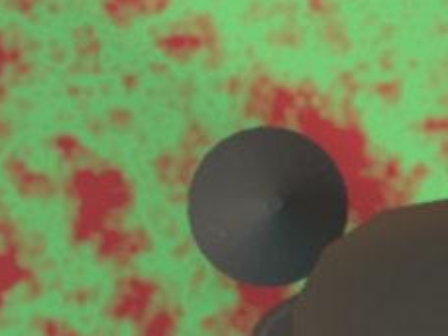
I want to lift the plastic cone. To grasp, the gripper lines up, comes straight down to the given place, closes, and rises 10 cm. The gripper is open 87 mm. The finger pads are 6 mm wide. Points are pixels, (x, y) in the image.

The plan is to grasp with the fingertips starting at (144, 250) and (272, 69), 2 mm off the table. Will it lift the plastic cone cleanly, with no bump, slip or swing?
No
